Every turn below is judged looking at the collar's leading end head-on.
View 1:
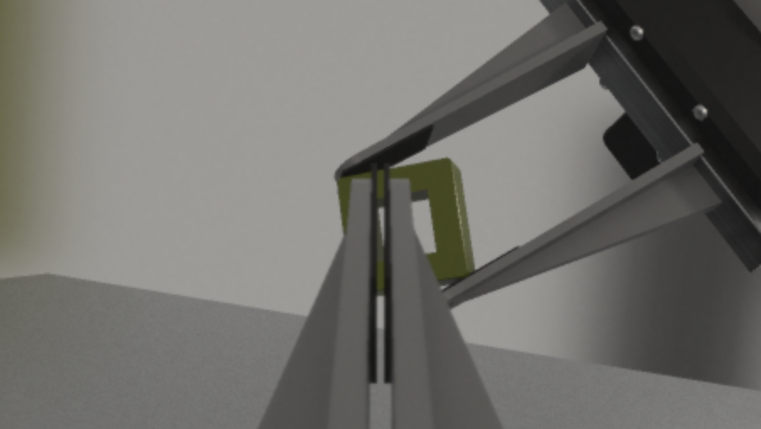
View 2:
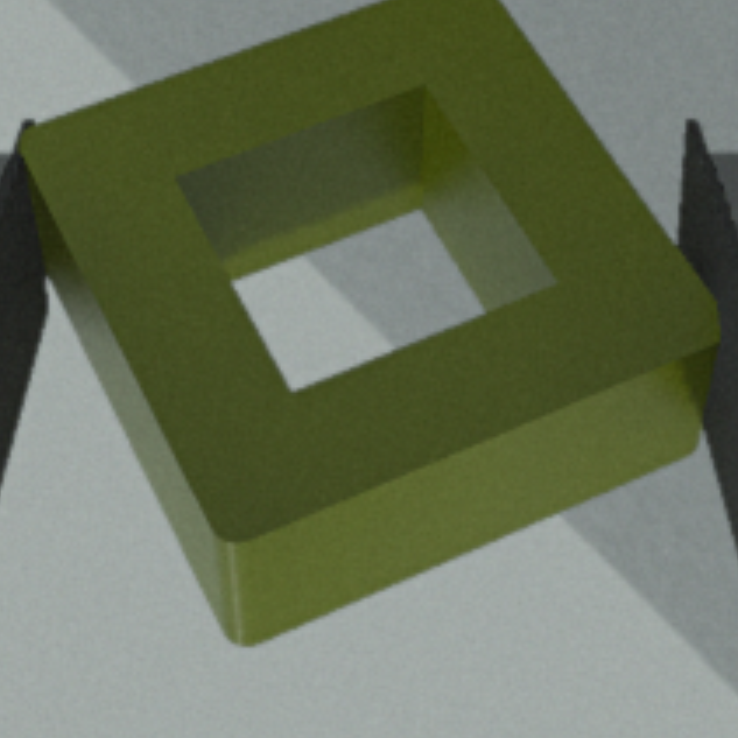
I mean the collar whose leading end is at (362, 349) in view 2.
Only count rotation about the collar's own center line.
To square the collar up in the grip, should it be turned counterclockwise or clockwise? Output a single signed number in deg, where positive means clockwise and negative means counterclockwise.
-26

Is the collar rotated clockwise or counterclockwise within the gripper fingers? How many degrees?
clockwise, 26°
